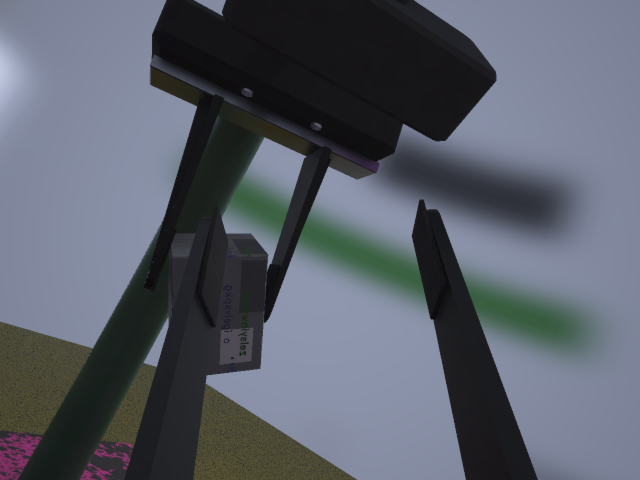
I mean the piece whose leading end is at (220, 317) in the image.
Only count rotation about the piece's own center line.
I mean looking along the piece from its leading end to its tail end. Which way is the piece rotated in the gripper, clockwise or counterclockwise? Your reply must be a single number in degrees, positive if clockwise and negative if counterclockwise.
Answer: -19.3
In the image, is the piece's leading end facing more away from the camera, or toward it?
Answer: Toward
